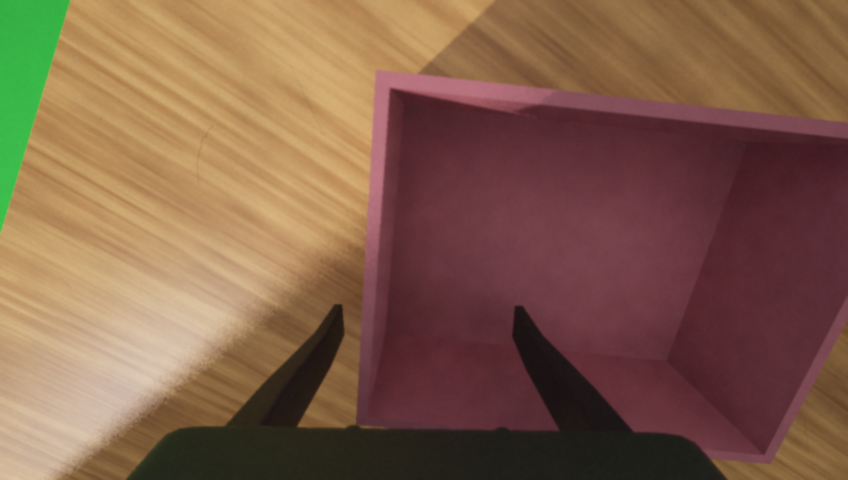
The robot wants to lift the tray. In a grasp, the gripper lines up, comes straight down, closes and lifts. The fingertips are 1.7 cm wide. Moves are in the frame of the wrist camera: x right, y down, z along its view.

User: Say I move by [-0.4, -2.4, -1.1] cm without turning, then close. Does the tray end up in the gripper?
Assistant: Yes.
